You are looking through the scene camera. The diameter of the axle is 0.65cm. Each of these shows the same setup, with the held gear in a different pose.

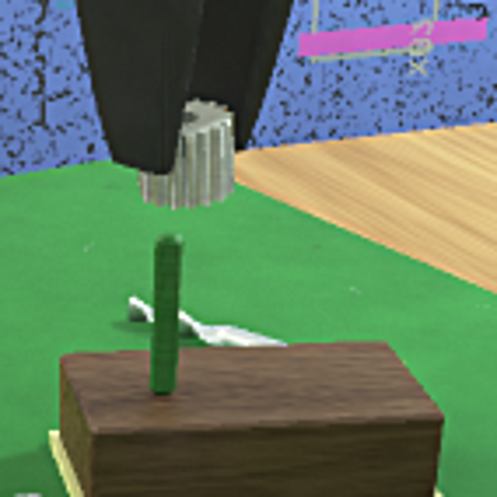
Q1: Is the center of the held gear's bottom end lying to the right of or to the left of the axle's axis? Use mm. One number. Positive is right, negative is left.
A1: 3.5
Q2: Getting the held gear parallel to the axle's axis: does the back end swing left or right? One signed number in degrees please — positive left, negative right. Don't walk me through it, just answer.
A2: -5
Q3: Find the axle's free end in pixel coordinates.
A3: [169, 234]
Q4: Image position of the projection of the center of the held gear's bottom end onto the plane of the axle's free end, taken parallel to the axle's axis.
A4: [184, 237]

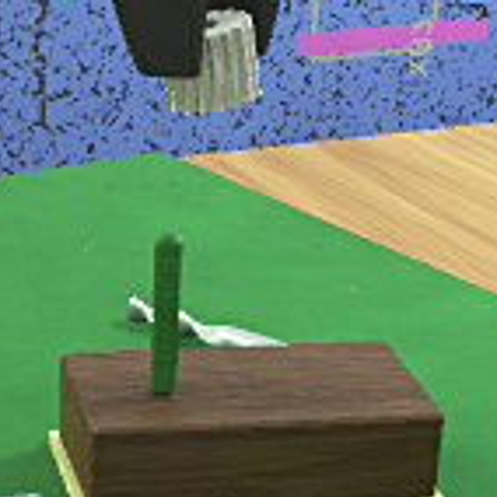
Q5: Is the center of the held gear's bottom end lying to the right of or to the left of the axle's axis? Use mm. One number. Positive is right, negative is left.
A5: 8.6
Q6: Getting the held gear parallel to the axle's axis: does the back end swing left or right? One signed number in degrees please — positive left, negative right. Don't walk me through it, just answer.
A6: -11
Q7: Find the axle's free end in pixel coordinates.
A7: [169, 234]
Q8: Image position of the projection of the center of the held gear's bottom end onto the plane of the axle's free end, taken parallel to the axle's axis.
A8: [207, 214]

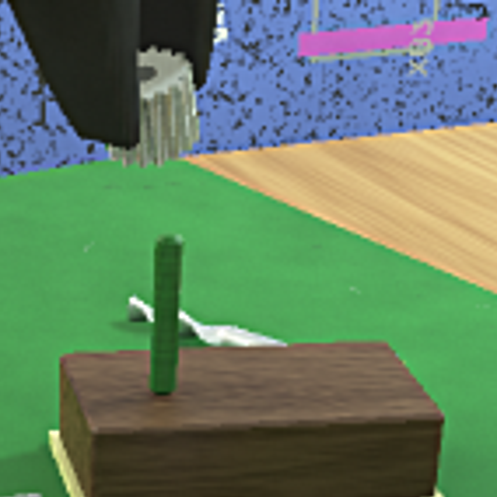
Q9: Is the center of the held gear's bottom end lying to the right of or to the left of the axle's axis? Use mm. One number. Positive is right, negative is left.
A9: -4.6
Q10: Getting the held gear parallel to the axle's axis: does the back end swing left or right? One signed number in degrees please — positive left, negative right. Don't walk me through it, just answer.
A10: -10
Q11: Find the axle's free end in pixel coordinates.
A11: [169, 234]
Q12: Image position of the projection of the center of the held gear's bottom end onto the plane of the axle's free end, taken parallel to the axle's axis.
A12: [149, 233]

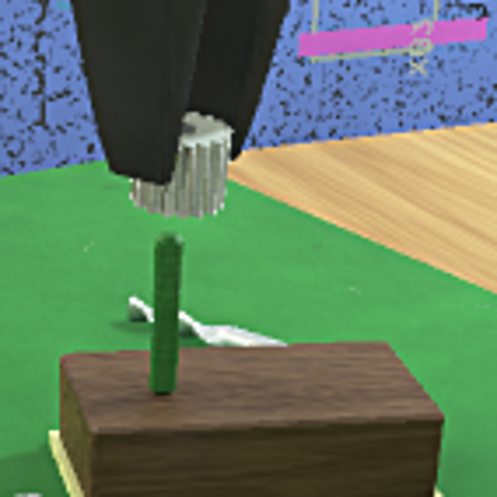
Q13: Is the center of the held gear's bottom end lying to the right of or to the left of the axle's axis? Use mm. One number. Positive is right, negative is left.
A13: 1.3
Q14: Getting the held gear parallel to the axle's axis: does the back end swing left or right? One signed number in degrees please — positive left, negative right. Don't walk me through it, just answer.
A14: 3
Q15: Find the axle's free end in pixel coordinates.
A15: [169, 234]
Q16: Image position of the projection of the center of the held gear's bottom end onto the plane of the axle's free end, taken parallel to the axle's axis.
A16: [175, 235]

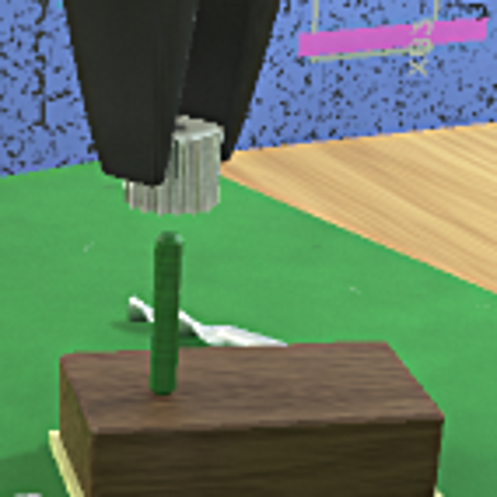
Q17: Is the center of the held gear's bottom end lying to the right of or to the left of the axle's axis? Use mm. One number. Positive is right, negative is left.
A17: 0.0
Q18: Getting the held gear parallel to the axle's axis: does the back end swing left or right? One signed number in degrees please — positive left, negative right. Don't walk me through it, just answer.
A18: 0
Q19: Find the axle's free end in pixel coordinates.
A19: [169, 234]
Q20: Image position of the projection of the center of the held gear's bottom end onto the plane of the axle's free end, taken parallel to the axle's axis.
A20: [169, 234]

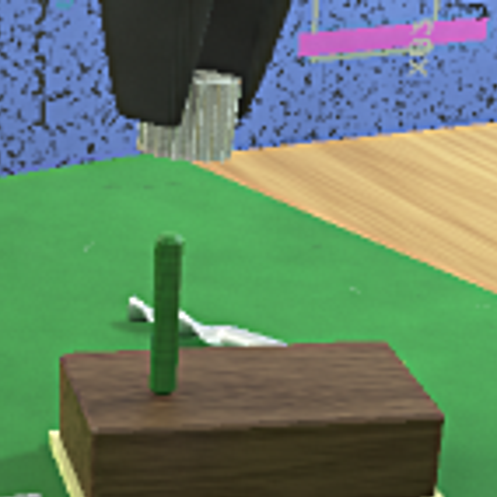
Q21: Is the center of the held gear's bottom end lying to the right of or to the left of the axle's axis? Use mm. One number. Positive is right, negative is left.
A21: 2.3
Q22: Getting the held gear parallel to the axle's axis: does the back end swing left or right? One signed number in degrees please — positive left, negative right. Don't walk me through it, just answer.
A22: 4
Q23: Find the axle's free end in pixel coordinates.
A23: [169, 234]
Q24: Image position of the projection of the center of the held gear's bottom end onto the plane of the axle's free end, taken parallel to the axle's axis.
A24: [179, 236]

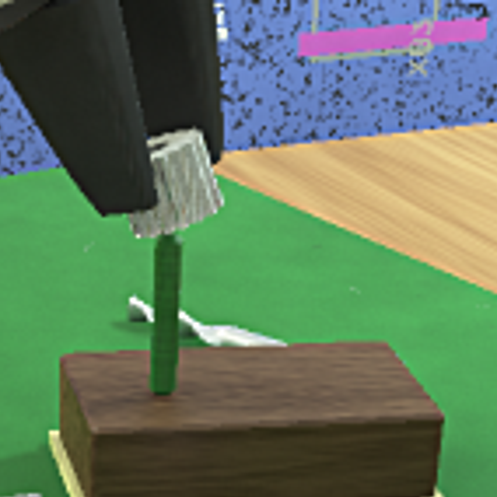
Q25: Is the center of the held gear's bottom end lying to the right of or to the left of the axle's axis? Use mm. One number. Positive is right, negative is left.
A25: 1.9
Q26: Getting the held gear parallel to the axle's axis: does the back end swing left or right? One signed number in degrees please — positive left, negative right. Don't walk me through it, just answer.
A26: -21
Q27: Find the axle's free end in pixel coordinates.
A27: [169, 234]
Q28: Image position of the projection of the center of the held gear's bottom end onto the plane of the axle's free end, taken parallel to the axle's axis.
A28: [177, 240]
